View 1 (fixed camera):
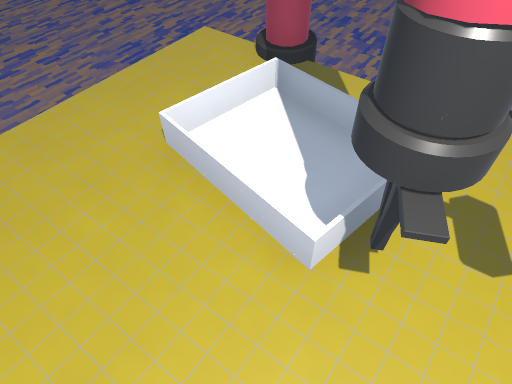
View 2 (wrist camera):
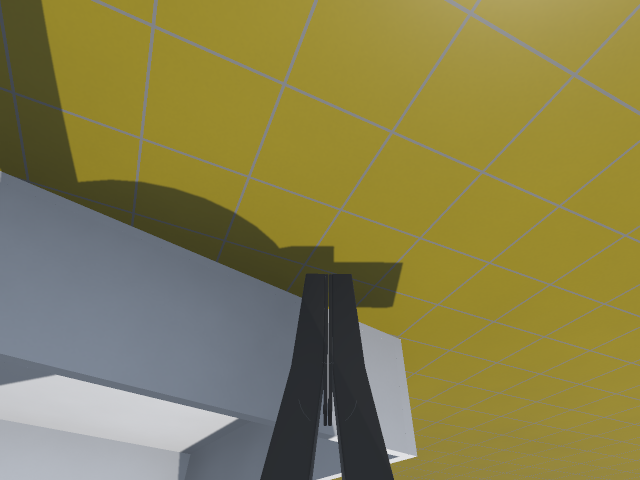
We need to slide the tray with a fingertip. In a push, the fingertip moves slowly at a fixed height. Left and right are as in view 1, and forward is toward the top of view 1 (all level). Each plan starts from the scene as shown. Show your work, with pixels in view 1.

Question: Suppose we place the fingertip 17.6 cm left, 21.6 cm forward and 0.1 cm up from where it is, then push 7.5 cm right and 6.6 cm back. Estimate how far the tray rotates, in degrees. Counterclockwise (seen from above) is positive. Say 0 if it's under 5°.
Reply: Center of mass: (288, 147)
Path: (193, 96) to (253, 129)
Looking along the push, its line passes 0.1 cm right of the center of mass.
That leaves almost no lever to turn it.
Answer: 0

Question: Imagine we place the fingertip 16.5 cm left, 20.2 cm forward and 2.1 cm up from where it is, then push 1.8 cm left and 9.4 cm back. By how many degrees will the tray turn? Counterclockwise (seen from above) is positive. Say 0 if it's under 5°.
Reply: Center of mass: (288, 147)
Path: (198, 87) to (170, 140)
Looking along the push, its line passes 11.4 cm right of the center of mass.
Pushing on the right turns it counterclockwise.
Answer: 20

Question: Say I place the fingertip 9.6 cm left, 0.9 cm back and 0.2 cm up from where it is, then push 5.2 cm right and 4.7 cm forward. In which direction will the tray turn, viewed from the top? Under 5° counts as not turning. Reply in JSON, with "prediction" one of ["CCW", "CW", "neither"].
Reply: Center of mass: (288, 147)
Path: (259, 252) to (318, 206)
Looking along the push, its line passes 7.5 cm right of the center of mass.
Pushing on the right turns it counterclockwise.
Answer: {"prediction": "CCW"}

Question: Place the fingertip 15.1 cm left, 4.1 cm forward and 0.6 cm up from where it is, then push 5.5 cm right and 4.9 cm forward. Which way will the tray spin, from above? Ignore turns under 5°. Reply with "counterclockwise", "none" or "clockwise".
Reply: Center of mass: (288, 147)
Path: (197, 202) to (259, 163)
Looking along the push, its line passes 0.1 cm right of the center of mass.
That leaves almost no lever to turn it.
Answer: none

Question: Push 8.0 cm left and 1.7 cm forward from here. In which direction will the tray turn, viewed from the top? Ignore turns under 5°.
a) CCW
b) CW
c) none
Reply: Center of mass: (288, 147)
Path: (376, 243) to (278, 227)
Looking along the push, its line passes 10.2 cm left of the center of mass.
Pushing on the left turns it clockwise.
Answer: b

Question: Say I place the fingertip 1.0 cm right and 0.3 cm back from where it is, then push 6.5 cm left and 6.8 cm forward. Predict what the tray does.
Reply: Center of mass: (288, 147)
Path: (389, 246) to (302, 186)
Looking along the push, its line passes 3.0 cm left of the center of mass.
Pushing on the left turns it clockwise.
Answer: It slides, and turns clockwise by about 10° (seen from above).
